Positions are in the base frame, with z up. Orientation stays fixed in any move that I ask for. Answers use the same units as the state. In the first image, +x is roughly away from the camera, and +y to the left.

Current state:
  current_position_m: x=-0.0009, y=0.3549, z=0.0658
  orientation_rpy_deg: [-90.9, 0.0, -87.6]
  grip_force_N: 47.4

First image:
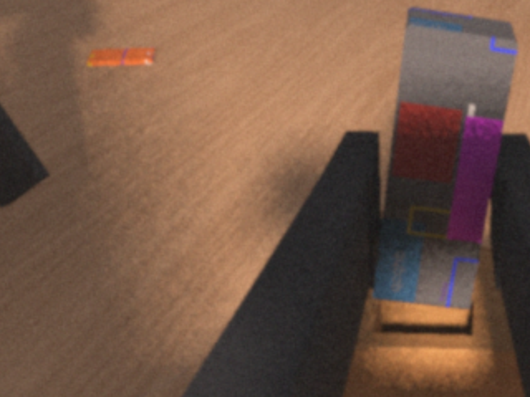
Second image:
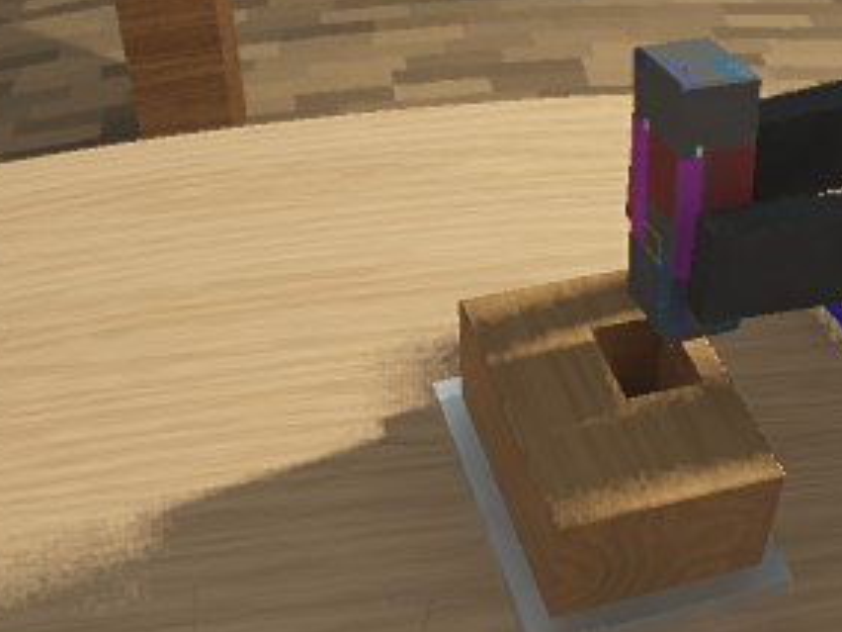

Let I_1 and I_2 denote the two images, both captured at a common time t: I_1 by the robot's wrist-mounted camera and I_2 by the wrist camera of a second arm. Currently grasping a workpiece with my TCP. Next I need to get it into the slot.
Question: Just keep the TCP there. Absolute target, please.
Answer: x=-0.0009, y=0.3549, z=0.0658
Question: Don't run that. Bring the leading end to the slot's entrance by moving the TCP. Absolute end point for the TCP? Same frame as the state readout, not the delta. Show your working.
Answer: Now at x=-0.0009, y=0.3549, z=0.0658
Move by x=0.0063, y=-0.0003, z=-0.0101
x: -0.0009 + 0.0063 = 0.0054
y: 0.3549 - 0.0003 = 0.3546
z: 0.0658 - 0.0101 = 0.0557
Final answer: x=0.0054, y=0.3546, z=0.0557
